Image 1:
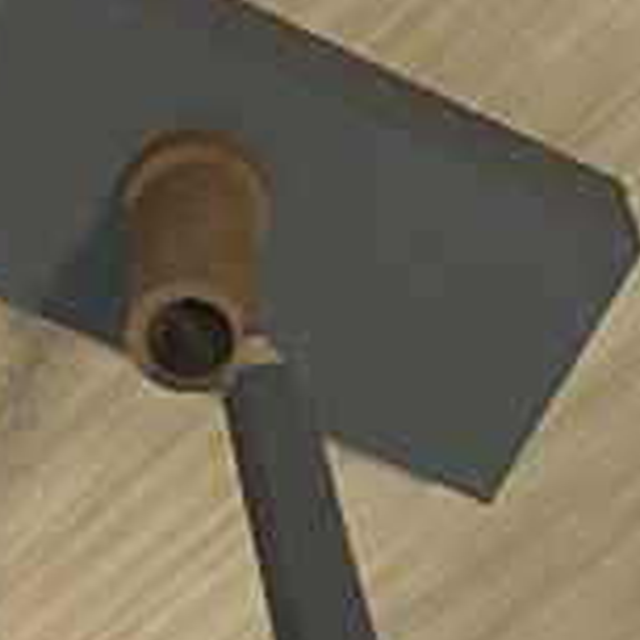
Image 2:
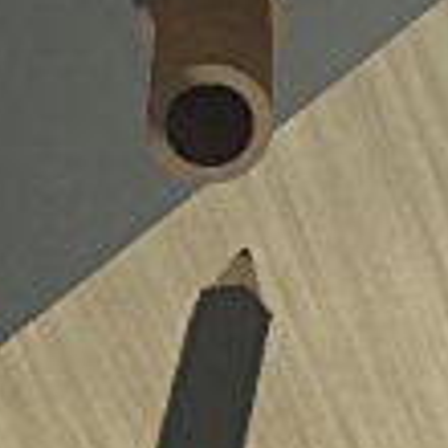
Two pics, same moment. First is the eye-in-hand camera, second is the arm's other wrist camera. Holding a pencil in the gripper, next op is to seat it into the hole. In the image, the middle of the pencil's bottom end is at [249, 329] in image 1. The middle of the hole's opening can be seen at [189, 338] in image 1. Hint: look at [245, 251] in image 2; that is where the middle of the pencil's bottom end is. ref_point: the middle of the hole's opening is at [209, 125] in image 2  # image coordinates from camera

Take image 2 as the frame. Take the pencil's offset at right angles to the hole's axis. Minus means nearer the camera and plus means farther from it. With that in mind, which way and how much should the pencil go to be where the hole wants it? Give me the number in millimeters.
-9.0 mm

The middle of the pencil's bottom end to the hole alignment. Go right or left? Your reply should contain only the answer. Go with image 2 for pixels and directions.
Left

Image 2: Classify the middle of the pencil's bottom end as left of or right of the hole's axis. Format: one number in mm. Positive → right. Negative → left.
4.1

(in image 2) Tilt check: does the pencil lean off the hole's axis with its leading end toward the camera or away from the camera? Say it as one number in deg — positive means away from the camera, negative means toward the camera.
-5.1

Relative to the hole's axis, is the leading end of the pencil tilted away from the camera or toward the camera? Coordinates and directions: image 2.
Toward
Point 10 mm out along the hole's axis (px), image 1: [187, 380]
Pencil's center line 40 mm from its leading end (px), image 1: [303, 550]
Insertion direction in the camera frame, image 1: [-0.10, -0.53, 0.85]
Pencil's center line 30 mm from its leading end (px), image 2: [208, 410]
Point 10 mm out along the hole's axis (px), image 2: [208, 162]
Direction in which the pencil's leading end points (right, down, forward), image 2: [0.20, -0.60, 0.77]
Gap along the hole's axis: 12.5 mm
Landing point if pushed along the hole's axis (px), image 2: [245, 201]
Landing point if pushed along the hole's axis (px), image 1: [249, 278]

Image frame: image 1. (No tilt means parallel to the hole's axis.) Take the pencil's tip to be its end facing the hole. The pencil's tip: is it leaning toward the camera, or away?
toward

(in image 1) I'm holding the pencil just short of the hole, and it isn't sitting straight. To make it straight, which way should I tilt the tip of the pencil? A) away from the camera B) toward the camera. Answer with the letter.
A
